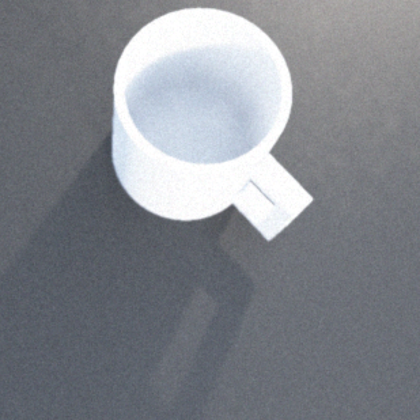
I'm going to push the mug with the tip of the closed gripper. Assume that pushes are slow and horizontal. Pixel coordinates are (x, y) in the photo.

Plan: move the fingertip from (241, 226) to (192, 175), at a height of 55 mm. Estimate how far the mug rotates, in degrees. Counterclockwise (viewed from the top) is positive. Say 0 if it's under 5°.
-13
